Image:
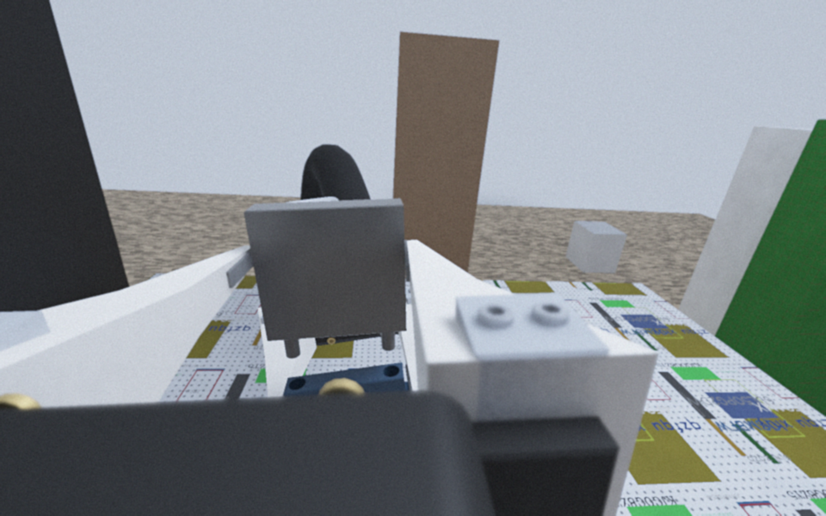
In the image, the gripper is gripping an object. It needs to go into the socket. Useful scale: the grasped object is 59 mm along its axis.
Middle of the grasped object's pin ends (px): (341, 351)
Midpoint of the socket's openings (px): (344, 377)
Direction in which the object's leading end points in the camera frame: [0.02, 0.93, 0.35]
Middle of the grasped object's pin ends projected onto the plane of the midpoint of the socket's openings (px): (345, 370)
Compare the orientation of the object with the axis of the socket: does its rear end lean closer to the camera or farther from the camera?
Farther
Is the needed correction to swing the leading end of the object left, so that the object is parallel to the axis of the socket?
No
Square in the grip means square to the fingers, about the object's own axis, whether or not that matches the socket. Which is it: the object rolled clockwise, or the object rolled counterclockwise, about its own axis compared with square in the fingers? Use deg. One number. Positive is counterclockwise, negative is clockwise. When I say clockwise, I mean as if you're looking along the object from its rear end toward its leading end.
4
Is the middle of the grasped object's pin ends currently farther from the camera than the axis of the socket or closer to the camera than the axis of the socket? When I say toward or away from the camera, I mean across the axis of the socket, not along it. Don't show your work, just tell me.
Farther
